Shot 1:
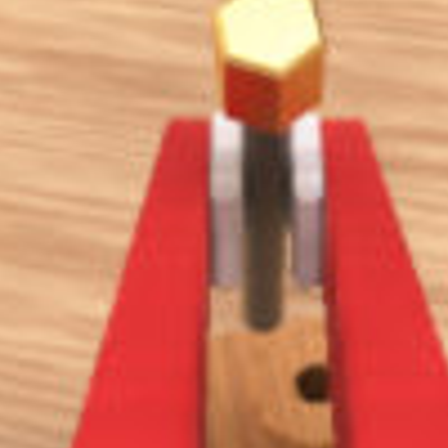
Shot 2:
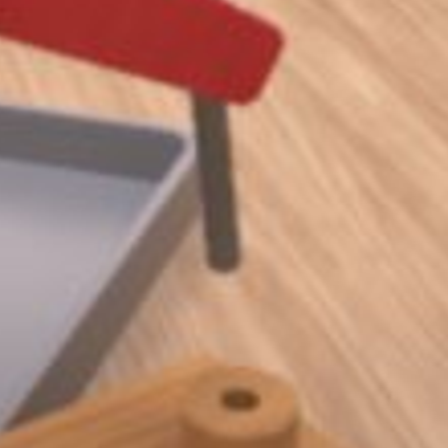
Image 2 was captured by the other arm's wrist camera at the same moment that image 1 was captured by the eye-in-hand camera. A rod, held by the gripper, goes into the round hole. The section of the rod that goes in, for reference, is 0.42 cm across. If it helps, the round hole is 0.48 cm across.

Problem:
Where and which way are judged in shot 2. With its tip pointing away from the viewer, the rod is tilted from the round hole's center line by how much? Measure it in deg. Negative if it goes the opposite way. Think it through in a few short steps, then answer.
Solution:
If it were straight, the rod would be seen about 61° from end-on
It's seen about 58° from end-on
Its top leans 61 - 58 = 3° toward the viewer, so its tip points away from the viewer
Answer: 3
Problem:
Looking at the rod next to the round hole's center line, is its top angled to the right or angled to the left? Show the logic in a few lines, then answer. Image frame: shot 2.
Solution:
Tip at (225, 267)
20 mm back along its center line: (210, 117)
If it were straight, that would be at (230, 112)
The difference has a component of 19.1 px to the left
At about 8.83 px/mm, that's 19.1 / 8.83 = 2.2 mm
Its top leans asin(2.2 / 20) = 6° that way, so its tip points to the right
Answer: Left
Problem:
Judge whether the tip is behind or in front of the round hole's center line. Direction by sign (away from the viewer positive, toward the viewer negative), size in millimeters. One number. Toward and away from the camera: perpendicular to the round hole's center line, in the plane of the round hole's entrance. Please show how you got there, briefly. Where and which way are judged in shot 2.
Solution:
Shot 2: tip at (225, 267), round hole at (240, 398)
Shot 1: tip at (262, 316), round hole at (316, 383)
Let g be the gap along the axis, d the offset away from shot 2's camera, and s the offset to the right in shot 2
s ≈ -2.3 mm
In shot 2 it looks 15.1 mm out along the axis: 0.83 g + 0.56 d = 15.1
In shot 1 it looks -6.1 mm across the axis (right is positive): -0.92 d + 0.4 s = -6.1
Solving: g = 14.4 mm, d = 5.6 mm
Answer: 5.6
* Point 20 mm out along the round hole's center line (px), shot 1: (324, 296)
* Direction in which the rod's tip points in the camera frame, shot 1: [-0.02, 0.50, 0.86]
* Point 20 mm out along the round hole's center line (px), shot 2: (245, 249)
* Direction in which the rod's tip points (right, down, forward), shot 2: [0.10, 0.91, 0.41]
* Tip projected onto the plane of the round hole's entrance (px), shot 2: (221, 371)
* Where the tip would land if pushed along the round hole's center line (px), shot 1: (261, 378)
